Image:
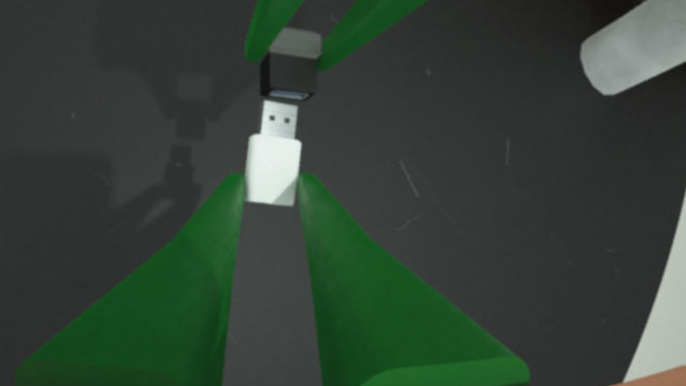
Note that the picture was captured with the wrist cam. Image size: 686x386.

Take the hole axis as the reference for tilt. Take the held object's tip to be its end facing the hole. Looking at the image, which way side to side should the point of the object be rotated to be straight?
Left

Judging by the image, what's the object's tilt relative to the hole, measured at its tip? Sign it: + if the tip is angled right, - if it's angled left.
6.6°

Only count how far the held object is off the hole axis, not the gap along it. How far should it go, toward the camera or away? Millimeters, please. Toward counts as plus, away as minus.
-4.9 mm

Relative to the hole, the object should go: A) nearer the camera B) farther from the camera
B

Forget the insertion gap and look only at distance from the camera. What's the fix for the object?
Move it away from the camera.

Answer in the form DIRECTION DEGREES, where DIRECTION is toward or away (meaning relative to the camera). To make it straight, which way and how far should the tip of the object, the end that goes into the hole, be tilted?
away 4.2

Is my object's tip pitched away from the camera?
No.

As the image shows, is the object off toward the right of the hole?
No
